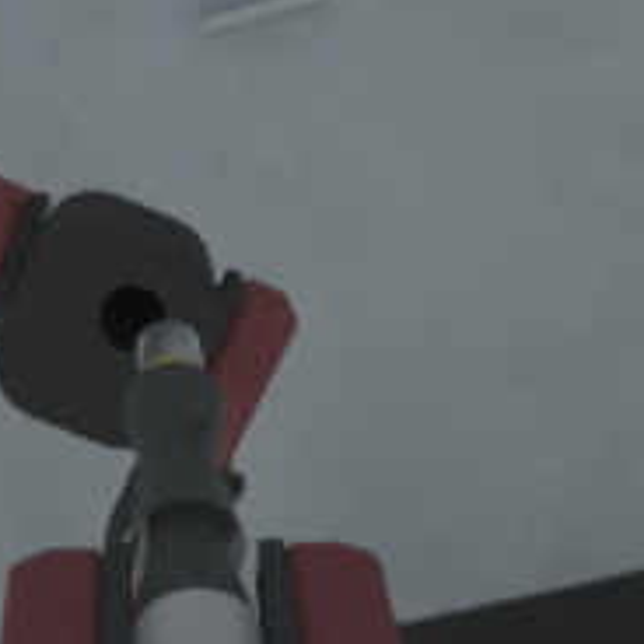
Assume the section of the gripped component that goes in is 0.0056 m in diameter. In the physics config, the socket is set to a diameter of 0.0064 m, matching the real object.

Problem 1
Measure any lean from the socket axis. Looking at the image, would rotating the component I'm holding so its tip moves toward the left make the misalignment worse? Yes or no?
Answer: Yes
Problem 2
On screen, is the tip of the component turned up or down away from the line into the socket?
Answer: up
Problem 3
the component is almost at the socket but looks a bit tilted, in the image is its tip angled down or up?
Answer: its tip is angled up.
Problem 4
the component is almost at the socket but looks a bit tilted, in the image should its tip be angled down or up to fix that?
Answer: its tip should be angled down.
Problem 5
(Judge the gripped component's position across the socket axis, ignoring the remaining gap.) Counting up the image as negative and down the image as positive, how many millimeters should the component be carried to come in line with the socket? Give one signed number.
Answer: -0.8 mm
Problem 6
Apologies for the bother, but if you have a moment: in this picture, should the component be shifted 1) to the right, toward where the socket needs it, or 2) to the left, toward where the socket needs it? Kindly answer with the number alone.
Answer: 2
